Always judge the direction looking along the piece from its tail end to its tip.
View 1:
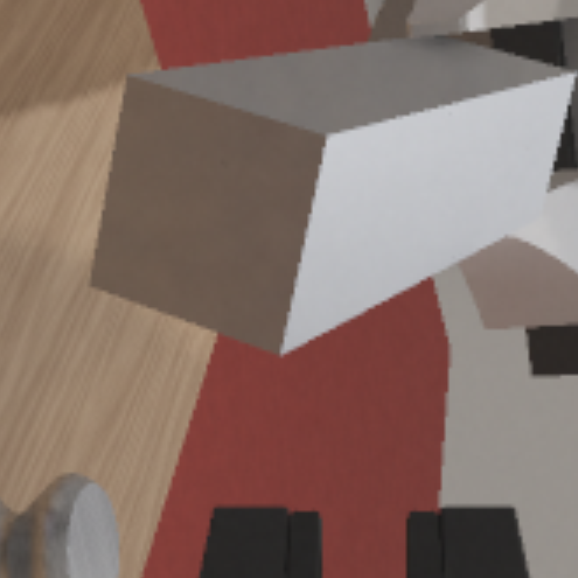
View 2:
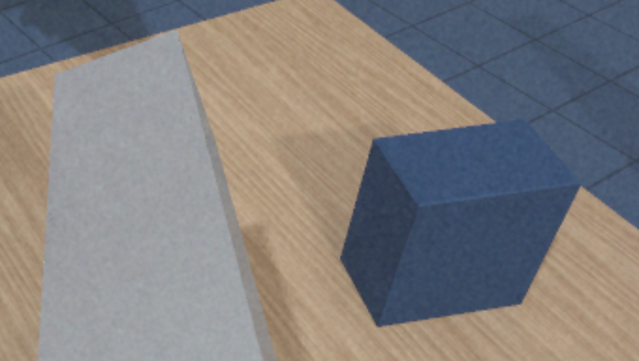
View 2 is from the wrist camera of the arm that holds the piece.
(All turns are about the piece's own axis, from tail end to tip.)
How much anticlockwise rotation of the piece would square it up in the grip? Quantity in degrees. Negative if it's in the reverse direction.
-21
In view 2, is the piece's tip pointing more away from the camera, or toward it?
Away
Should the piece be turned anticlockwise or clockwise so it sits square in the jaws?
Clockwise
